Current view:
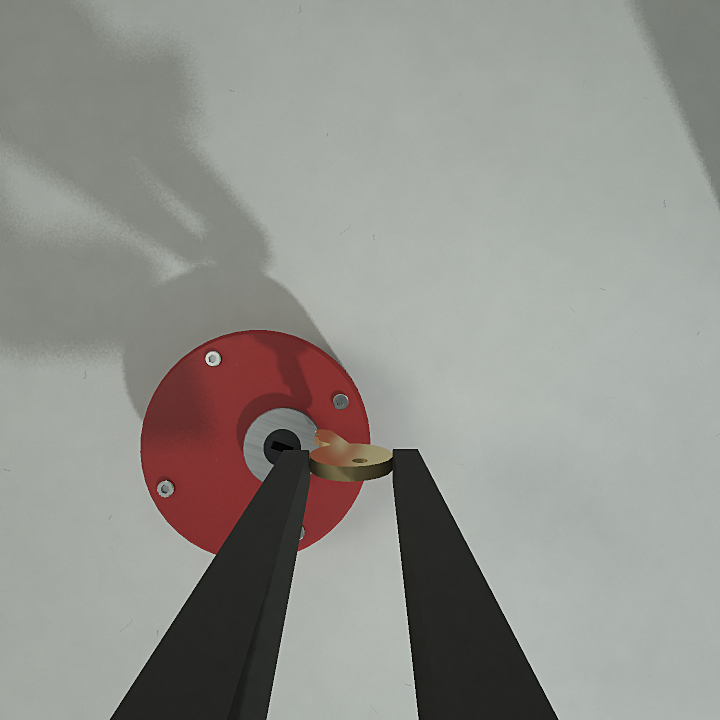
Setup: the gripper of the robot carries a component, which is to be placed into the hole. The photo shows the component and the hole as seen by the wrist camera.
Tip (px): (318, 433)
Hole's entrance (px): (282, 447)
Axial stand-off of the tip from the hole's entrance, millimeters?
Can't tell exactly from nearly end-on: probably 0 to 8 mm. A side view would help.
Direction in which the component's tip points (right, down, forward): [-0.37, -0.01, 0.93]
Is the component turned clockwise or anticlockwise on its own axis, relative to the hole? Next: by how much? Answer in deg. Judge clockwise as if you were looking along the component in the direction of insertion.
19° anticlockwise
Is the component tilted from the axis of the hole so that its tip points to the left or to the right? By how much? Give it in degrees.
20° left
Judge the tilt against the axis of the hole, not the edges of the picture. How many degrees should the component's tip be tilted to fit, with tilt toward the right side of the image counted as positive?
20°
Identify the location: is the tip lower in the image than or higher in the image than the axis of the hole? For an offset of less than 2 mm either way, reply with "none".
Higher
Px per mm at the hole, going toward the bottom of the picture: 2.8
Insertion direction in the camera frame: [-0.03, 0.06, 1.00]
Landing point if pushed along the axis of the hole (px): (319, 431)
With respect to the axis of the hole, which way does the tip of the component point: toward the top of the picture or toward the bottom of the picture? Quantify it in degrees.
4° up
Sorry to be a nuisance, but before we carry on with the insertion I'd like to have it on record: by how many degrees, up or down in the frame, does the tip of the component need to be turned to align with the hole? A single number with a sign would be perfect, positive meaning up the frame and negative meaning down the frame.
-4°
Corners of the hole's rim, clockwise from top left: (273, 440), (294, 447), (291, 455), (270, 448)
